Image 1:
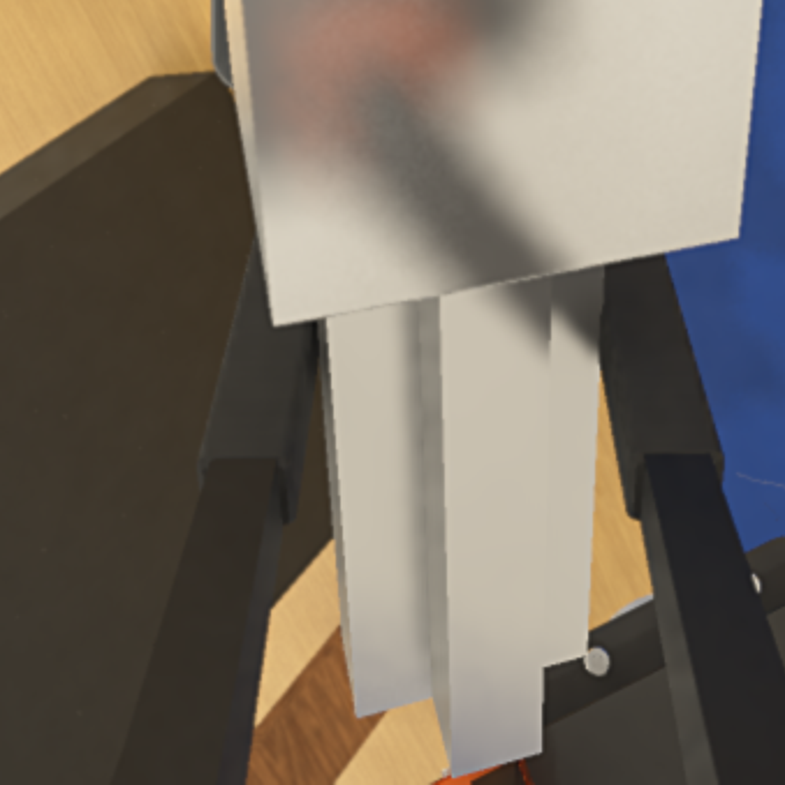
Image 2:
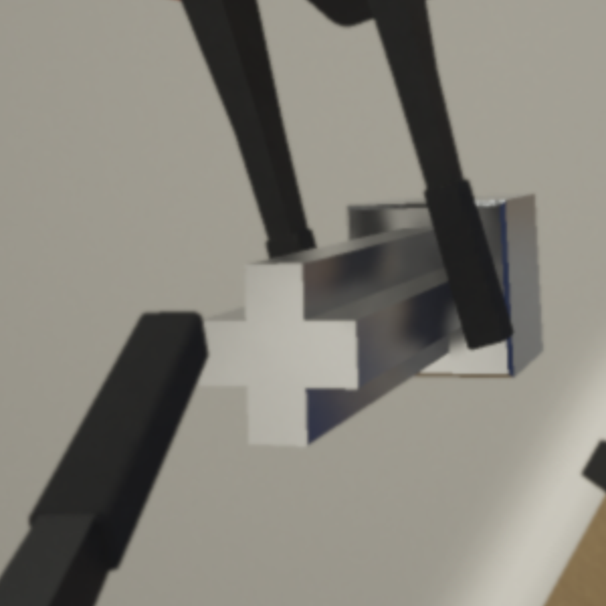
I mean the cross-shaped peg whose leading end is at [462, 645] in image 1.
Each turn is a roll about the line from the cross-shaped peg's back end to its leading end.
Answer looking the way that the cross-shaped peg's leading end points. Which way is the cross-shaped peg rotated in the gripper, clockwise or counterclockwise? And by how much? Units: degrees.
Counterclockwise, 15°
